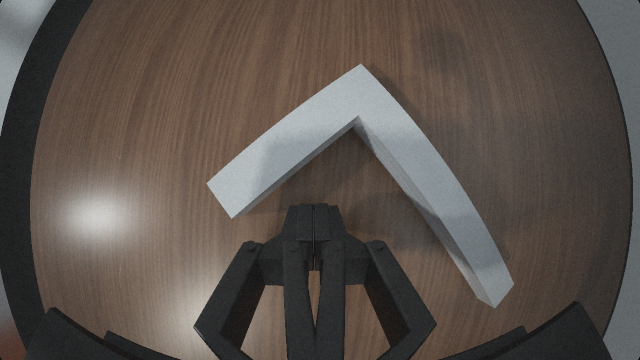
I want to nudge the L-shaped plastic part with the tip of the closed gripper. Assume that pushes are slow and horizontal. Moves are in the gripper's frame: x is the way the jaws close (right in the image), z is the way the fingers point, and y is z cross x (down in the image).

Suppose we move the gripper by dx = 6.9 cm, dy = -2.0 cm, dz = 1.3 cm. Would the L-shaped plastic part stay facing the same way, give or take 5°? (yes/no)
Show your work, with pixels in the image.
The push goes from (313, 219) to (443, 169).
In the image, it goes mostly right.
The center of mass is at (397, 186).
The push's line passes through the center of mass.
Pushing right, through the center of mass, slides it with almost no turn.
Answer: yes
